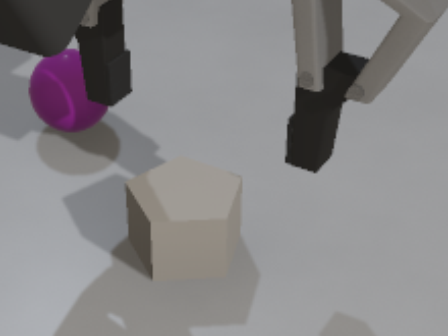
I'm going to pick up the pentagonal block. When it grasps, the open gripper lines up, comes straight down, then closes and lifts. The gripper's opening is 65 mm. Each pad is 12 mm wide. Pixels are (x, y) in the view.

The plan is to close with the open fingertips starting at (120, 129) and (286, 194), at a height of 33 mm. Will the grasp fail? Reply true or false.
true
